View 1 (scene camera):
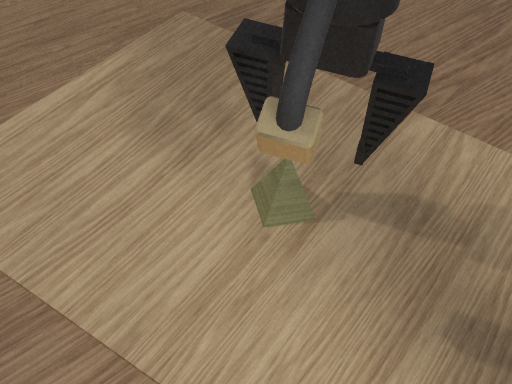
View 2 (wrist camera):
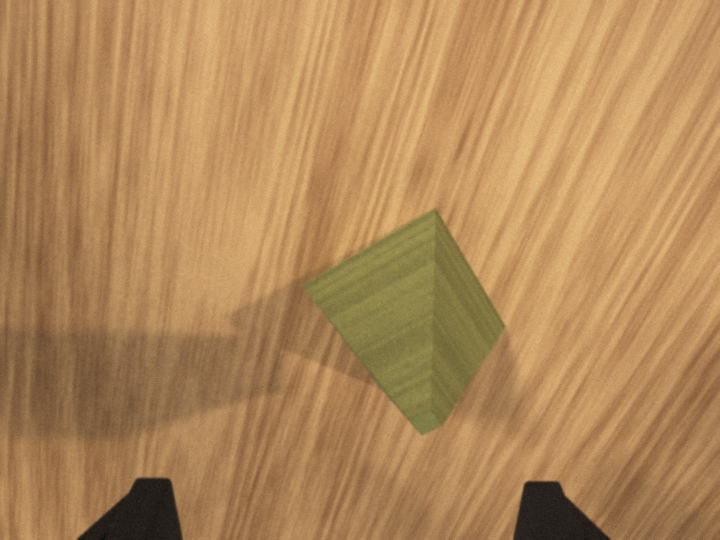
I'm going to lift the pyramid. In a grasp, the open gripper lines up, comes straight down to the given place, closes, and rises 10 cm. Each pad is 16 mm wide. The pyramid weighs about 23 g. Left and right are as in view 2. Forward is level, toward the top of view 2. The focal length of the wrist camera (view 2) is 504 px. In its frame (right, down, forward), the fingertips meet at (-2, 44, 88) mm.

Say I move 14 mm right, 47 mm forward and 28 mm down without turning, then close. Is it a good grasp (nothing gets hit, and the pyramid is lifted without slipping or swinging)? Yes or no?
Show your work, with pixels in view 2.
Open fingertips: (265, 211) and (578, 214)
Their height above the table: 26 mm
Way in: clear.
Between the pads: nothing. They close 14 mm to the side of it.
Answer: No
